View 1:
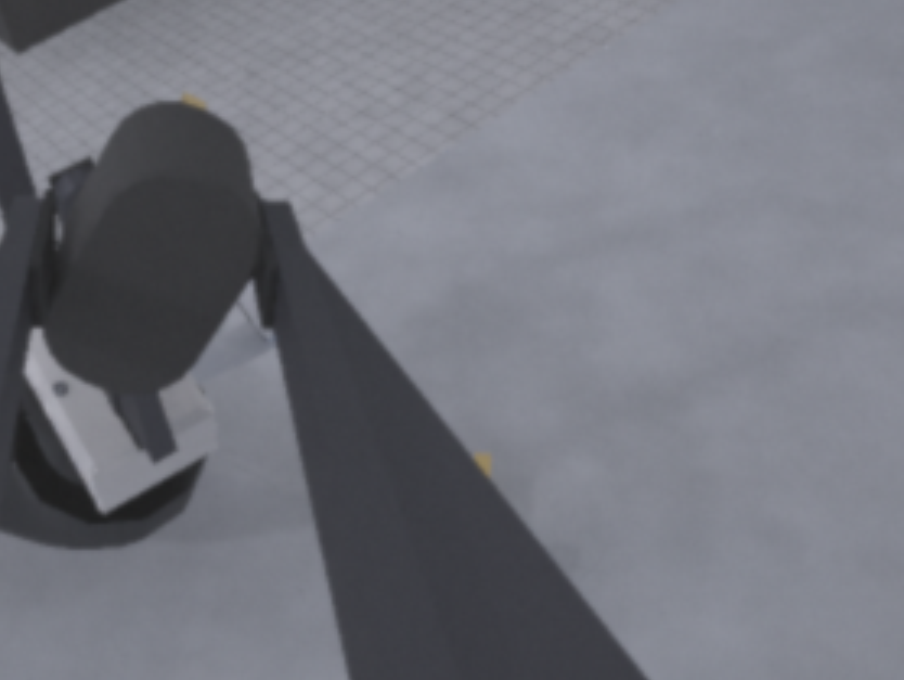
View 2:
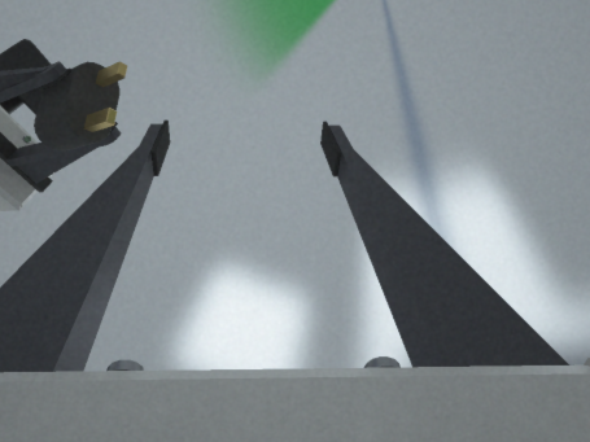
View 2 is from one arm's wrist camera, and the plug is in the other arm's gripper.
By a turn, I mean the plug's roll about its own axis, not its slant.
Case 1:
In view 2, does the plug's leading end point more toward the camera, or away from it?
Toward
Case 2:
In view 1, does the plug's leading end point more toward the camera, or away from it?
Away
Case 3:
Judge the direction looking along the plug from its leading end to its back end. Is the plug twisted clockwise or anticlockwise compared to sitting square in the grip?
Anticlockwise
